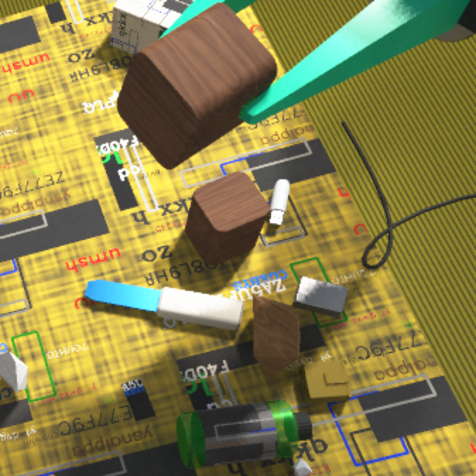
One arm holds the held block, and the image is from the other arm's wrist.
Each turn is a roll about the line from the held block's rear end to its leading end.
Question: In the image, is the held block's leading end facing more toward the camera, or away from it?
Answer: toward

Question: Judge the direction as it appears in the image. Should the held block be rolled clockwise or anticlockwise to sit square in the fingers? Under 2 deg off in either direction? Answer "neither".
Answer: anticlockwise
